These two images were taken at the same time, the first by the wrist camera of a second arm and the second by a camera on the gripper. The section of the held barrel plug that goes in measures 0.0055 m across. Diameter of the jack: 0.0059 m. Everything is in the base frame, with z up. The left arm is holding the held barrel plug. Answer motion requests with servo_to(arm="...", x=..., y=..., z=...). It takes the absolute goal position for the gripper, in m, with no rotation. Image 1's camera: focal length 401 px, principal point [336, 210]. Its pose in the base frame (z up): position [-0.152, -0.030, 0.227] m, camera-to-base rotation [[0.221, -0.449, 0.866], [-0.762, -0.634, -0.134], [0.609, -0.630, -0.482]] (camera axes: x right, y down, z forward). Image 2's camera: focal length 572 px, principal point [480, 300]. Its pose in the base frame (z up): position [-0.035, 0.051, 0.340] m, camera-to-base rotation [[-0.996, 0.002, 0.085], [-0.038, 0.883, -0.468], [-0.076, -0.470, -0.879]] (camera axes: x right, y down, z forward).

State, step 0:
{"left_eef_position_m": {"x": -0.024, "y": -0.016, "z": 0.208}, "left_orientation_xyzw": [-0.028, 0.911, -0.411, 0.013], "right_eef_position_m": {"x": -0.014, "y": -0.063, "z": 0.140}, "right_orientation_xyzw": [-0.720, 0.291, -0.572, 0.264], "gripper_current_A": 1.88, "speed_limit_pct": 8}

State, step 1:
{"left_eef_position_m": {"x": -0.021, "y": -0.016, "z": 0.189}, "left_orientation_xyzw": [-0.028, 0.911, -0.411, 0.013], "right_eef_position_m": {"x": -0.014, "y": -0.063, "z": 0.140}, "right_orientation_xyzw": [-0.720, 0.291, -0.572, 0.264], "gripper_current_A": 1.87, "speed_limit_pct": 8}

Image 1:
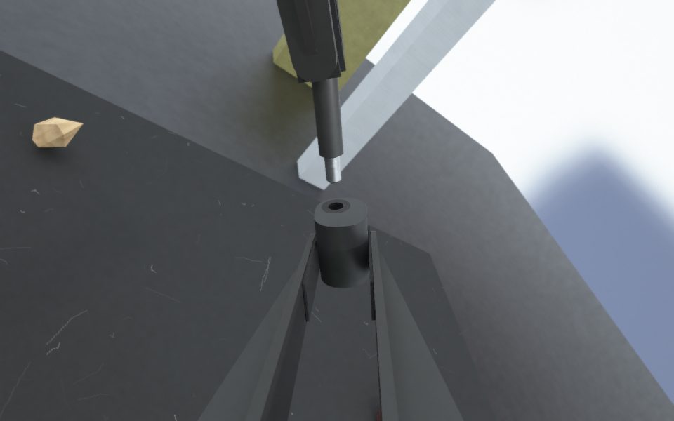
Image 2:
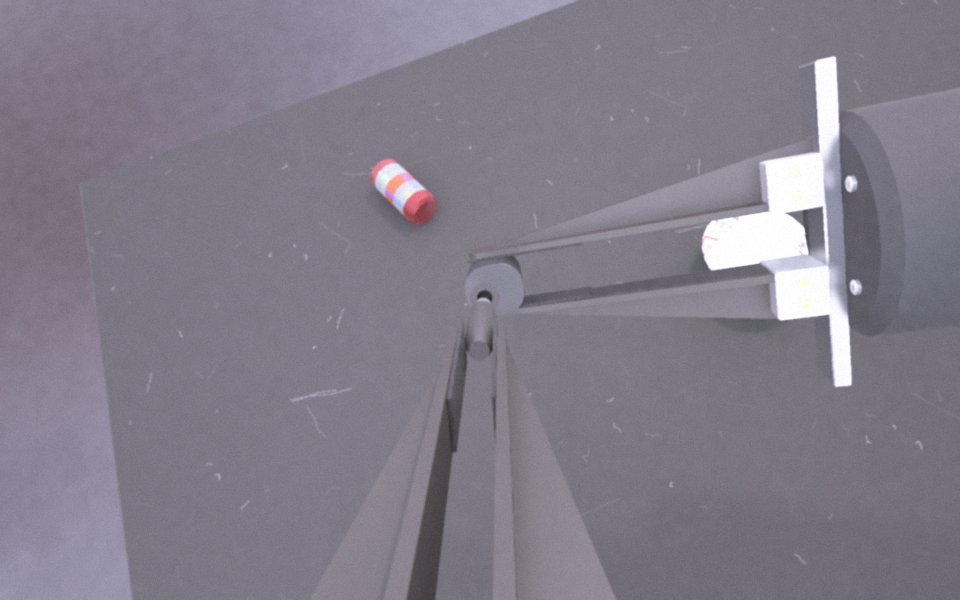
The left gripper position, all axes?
{"x": -0.021, "y": -0.016, "z": 0.189}
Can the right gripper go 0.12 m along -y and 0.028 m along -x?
servo_to(arm="right", x=-0.042, y=-0.183, z=0.140)
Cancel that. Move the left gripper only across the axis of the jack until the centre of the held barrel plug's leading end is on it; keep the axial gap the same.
servo_to(arm="left", x=-0.021, y=-0.016, z=0.189)
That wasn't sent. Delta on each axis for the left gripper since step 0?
{"x": 0.003, "y": 0.000, "z": -0.019}
